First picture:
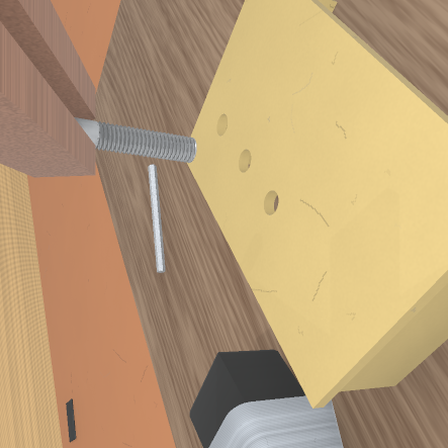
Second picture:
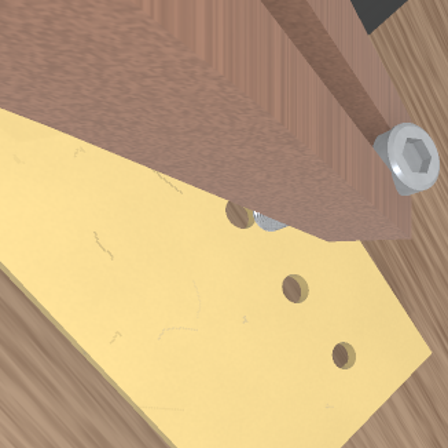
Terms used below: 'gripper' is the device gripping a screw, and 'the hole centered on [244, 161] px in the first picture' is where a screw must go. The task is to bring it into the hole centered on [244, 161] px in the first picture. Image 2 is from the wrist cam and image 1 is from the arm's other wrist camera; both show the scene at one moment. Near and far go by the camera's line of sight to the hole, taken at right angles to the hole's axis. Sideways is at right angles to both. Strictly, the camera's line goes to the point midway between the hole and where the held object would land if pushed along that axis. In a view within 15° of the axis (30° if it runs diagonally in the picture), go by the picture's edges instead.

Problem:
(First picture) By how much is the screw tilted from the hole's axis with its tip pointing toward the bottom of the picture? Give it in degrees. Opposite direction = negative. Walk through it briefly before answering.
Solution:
Tip at (191, 150)
20 mm back along its center line: (111, 137)
If it were straight, that would be at (111, 137)
The difference has a component of 0.0 px toward the top of the picture
At about 4.76 px/mm, that's 0.0 / 4.76 = 0.0 mm
Its rear end leans asin(0.0 / 20) = 0° that way
=> 0

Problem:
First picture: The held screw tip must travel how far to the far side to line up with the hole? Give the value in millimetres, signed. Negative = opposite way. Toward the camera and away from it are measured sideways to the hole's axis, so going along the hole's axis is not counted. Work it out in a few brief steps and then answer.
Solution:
The first picture: tip at (191, 150), hole at (244, 161)
The second picture: tip at (267, 215), hole at (295, 288)
Let g be the gap along the axis, d the offset away from the first picture's camera, and s the offset downward in the first picture
s ≈ -0.6 mm
In the first picture it looks 12.9 mm out along the axis: 0.84 g + 0.54 d = 12.9
In the second picture it looks -13.8 mm across the axis (down is positive): 0.62 d - 0.78 s = -13.8
Solving: g = 30.2 mm, d = -23.0 mm
=> +23.0
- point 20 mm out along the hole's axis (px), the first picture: (185, 151)
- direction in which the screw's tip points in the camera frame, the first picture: [0.89, 0.00, 0.46]
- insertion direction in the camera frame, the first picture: [0.89, 0.00, 0.46]
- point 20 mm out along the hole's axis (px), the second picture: (342, 277)
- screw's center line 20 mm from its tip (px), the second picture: (325, 192)
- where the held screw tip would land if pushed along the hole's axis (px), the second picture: (200, 242)
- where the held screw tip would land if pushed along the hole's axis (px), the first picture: (290, 166)
